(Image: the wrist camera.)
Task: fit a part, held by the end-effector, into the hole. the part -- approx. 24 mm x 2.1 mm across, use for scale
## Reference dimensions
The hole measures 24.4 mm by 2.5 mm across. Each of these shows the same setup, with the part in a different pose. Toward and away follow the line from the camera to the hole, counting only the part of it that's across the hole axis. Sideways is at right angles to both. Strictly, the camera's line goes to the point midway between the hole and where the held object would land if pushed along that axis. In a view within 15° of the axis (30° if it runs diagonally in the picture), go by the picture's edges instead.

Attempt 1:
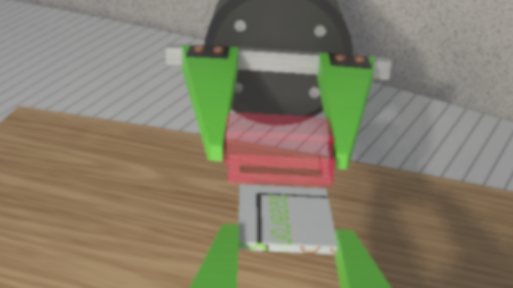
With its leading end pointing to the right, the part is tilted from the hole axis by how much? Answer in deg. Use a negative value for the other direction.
0
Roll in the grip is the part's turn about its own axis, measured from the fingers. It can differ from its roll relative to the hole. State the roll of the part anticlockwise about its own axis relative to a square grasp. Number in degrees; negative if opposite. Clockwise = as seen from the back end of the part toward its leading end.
0
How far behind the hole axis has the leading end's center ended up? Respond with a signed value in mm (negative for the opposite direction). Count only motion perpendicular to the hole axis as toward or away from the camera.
0.0

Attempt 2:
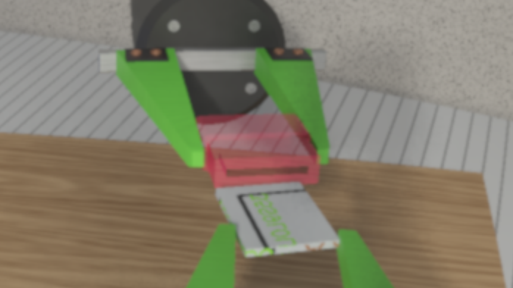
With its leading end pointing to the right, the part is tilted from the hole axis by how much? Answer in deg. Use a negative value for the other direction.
-2
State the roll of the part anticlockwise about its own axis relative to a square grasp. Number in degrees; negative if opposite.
0

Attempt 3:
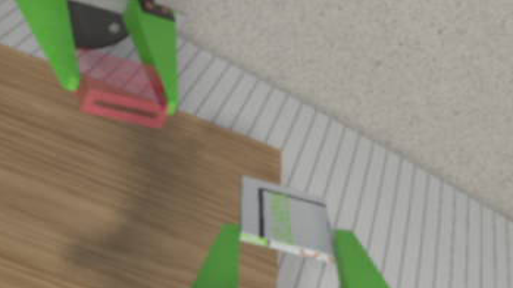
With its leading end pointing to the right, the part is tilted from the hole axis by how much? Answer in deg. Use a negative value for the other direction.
+13
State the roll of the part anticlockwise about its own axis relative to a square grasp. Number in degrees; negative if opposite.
-13

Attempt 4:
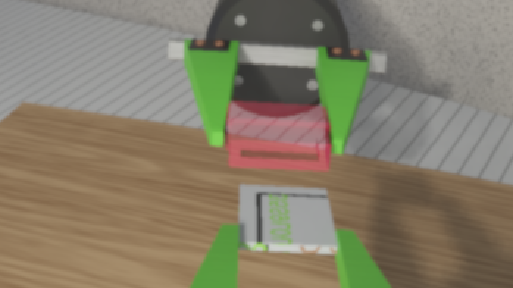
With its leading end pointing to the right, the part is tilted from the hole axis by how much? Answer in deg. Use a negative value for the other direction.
0
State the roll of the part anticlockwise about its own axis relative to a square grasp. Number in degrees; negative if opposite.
0
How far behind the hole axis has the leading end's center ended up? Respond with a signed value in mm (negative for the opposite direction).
0.0
